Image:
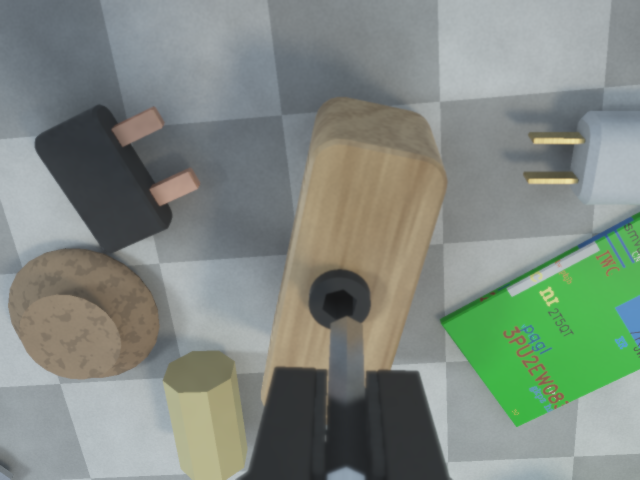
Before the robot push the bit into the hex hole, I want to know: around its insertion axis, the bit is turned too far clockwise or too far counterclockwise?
Too far counterclockwise
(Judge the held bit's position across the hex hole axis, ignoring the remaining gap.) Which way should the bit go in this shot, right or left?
It should go left.
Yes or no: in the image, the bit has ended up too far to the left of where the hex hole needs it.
No
